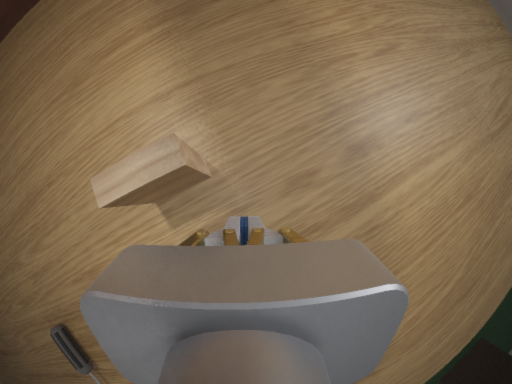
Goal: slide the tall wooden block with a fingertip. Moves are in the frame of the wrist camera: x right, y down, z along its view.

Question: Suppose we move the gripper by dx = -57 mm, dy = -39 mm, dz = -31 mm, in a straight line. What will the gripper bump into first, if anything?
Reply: The tall wooden block
